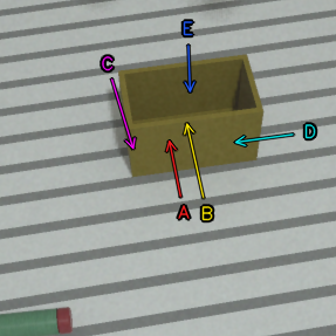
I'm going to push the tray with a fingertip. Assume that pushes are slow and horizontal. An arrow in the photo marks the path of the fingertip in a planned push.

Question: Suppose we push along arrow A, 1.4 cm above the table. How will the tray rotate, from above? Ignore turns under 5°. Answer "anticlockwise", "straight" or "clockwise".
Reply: clockwise
